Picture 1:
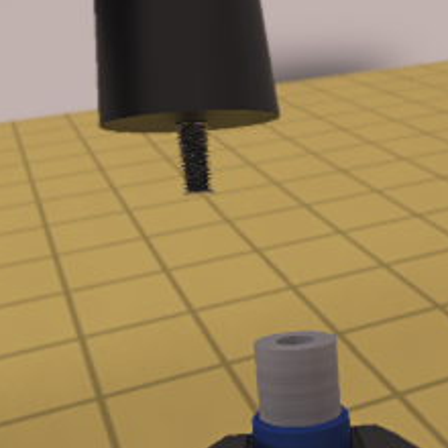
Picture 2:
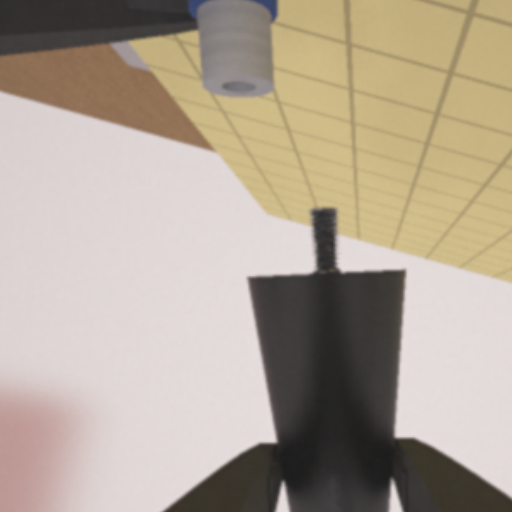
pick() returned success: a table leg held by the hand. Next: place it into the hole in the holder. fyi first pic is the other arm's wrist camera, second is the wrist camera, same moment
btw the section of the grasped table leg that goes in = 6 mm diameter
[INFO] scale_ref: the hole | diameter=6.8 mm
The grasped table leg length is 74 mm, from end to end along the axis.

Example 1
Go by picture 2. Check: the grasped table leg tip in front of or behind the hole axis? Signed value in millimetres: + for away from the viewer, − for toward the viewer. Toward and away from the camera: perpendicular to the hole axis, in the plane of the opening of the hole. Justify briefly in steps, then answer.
Picture 2: tip at (323, 208), hole at (238, 87)
Picture 1: tip at (198, 194), hole at (294, 340)
Let g be the gap along the axis, d the offset away from picture 2's camera, and s the offset to the right in picture 2
s ≈ 15.4 mm
In picture 2 it looks 20.5 mm out along the axis: 0.96 g + 0.29 d - 0.02 s = 20.5
In picture 1 it looks -15.3 mm across the axis (right is positive): 0.98 d - 0.21 s = -15.3
Solving: g = 25.4 mm, d = -12.3 mm
Answer: -12.3
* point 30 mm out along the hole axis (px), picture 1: (281, 158)
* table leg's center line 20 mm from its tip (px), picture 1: (186, 74)
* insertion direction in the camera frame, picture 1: [0.07, 0.96, 0.26]
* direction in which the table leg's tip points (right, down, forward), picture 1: [0.07, 0.97, 0.24]
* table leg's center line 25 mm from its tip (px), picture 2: (330, 337)
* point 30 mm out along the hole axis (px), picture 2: (248, 239)
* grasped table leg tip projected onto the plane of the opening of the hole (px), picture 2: (318, 66)
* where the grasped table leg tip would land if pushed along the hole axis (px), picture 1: (213, 331)
